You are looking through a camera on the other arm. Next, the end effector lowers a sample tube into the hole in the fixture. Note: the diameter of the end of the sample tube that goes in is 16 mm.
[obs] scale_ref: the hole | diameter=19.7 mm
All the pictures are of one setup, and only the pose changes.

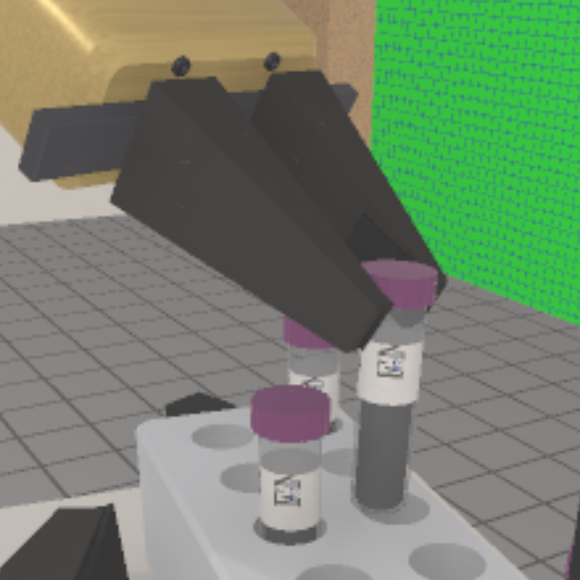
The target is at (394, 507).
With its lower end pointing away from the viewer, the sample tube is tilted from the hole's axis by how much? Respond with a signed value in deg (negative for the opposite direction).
-2

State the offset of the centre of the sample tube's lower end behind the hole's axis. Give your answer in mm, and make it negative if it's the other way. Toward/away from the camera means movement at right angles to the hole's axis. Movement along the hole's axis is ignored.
1.8

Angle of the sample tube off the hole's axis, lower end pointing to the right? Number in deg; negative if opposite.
-2

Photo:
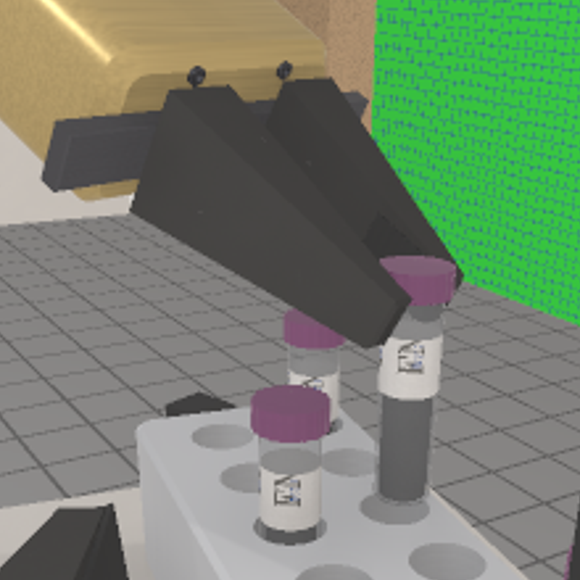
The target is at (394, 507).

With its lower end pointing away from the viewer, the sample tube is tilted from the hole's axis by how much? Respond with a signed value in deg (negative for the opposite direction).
0

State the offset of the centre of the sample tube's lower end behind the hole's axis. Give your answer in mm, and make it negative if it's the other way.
7.1

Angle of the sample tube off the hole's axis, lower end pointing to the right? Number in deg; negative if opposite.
0

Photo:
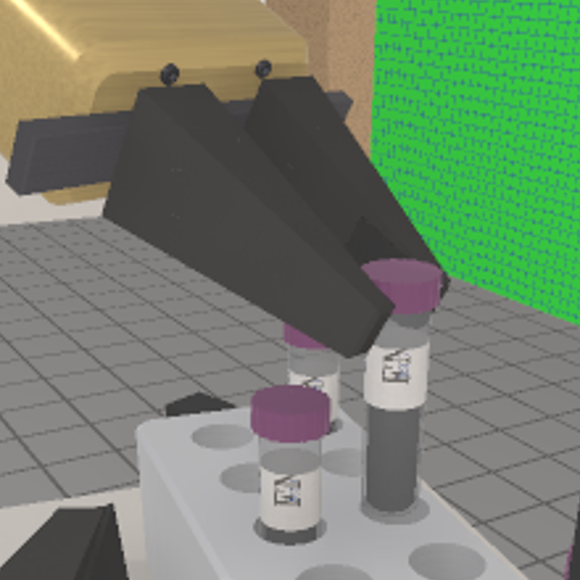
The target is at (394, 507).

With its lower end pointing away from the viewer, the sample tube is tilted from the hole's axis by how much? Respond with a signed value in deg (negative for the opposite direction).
2

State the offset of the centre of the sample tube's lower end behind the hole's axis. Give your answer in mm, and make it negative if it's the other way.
-1.6

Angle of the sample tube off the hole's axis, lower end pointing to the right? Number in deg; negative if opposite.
1

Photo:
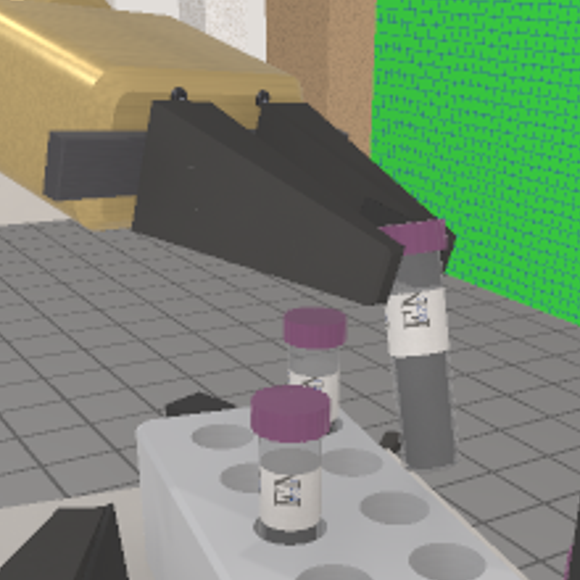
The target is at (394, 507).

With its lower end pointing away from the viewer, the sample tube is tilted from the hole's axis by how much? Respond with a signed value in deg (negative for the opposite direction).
-11

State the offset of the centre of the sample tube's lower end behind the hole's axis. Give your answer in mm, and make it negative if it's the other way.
6.6

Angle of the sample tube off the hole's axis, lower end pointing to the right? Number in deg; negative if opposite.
10

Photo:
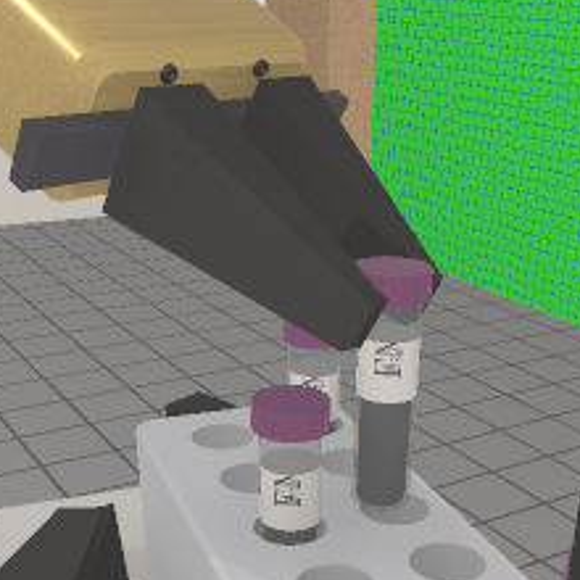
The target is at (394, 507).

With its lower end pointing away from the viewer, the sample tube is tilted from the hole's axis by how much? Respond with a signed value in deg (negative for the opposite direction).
0

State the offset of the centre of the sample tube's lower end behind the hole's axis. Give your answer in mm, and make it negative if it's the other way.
2.5

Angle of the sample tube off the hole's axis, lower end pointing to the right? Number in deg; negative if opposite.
0

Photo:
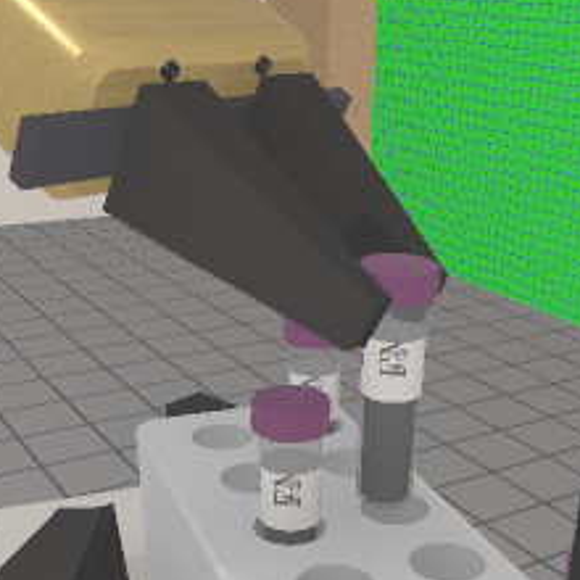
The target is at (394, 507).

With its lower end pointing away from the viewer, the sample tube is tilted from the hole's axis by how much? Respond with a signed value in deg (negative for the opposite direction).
2

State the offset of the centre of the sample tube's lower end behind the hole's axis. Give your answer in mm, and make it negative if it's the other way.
1.9

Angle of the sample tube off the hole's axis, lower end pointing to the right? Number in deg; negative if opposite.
0

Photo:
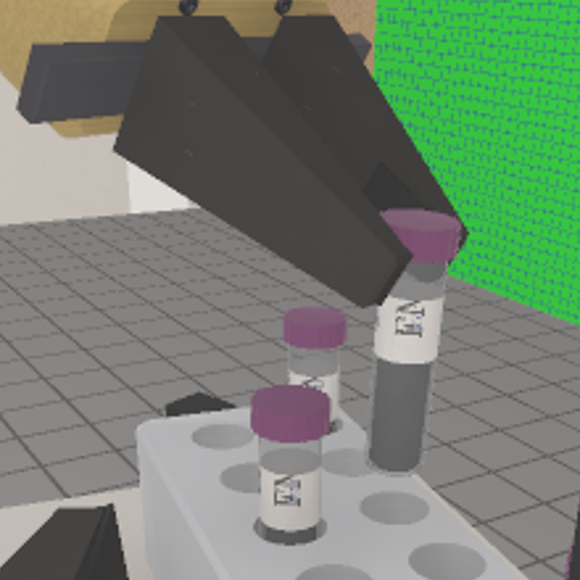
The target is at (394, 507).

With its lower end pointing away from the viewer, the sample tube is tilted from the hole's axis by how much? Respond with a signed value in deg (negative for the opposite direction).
2

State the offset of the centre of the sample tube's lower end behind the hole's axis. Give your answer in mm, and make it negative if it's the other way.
-1.6

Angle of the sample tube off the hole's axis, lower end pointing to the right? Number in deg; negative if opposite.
-2

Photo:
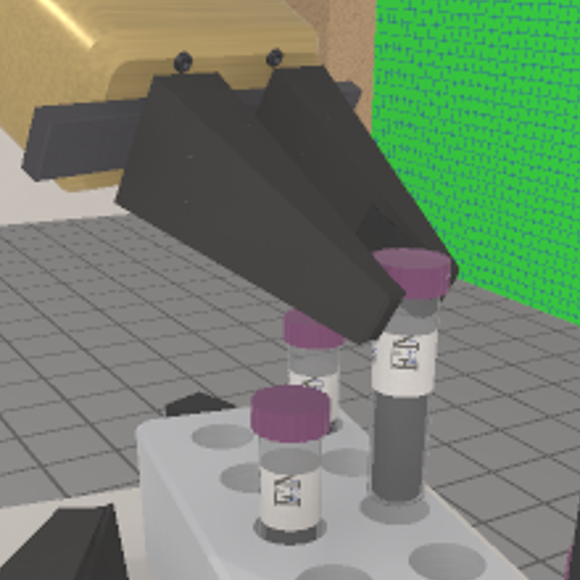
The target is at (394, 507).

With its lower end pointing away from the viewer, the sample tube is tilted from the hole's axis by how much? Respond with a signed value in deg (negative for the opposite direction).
0

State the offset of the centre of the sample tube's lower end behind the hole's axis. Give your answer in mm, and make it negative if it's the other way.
0.0

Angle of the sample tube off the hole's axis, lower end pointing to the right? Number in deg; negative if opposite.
0
